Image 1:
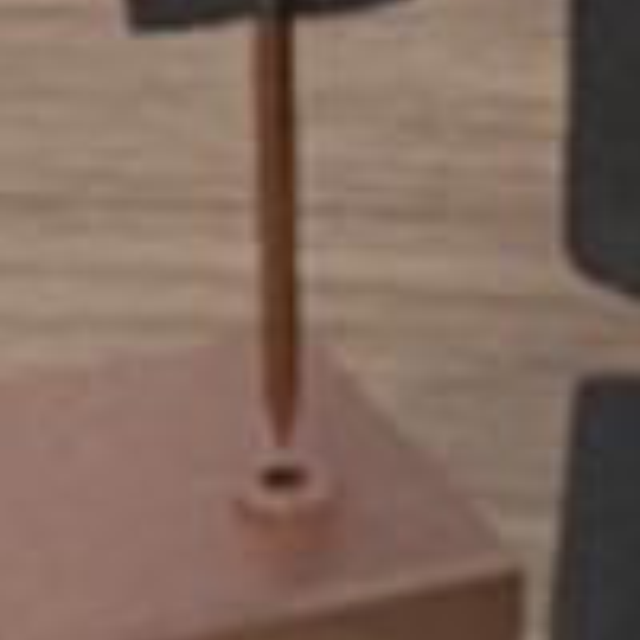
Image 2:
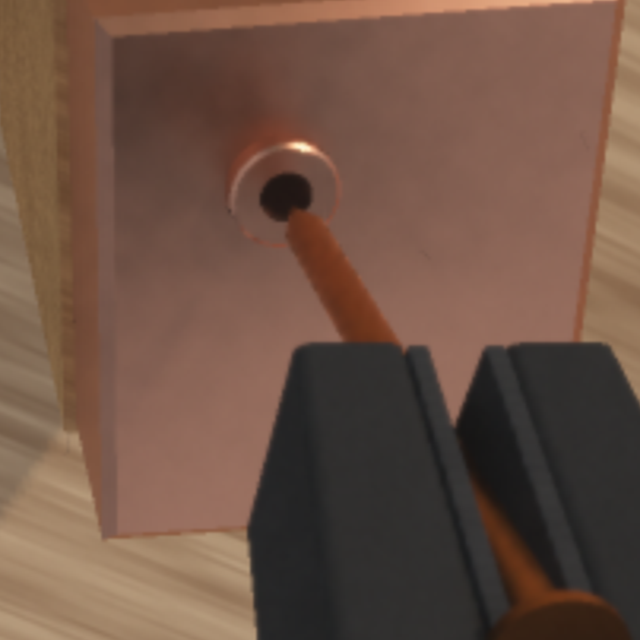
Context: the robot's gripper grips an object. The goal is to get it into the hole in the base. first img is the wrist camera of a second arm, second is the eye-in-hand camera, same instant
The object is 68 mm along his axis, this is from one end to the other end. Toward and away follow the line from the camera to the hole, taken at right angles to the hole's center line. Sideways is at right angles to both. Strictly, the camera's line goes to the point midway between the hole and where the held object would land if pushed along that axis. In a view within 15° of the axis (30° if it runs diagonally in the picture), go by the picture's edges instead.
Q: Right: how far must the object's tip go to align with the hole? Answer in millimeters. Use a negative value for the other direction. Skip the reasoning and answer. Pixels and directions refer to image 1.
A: 0.0
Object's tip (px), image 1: (283,448)
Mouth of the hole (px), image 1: (284,477)
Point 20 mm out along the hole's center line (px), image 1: (279,281)
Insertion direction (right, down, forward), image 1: [0.01, 0.89, 0.46]
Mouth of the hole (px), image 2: (286,197)
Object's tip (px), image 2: (292,210)
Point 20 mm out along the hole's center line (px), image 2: (338,284)
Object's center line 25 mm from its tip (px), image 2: (362,327)
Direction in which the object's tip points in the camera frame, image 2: [0.00, -0.47, 0.88]
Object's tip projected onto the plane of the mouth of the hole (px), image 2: (285,198)
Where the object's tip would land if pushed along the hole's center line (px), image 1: (283,476)
